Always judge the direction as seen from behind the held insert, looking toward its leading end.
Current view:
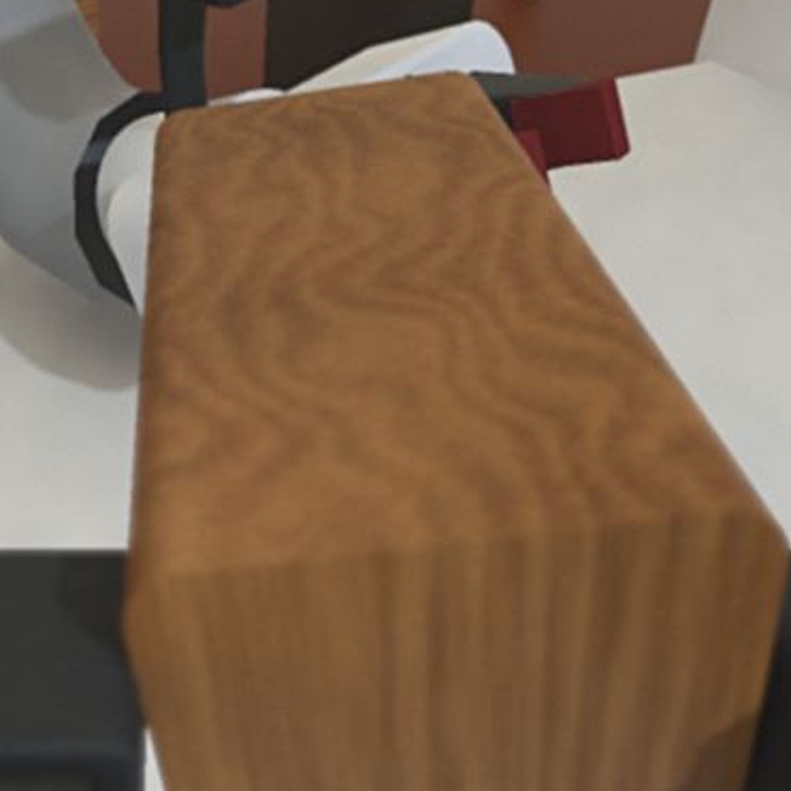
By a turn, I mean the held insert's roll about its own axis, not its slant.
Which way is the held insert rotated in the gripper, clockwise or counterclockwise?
Counterclockwise
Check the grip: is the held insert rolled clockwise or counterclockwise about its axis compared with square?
Counterclockwise
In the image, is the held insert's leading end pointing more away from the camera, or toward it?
Away
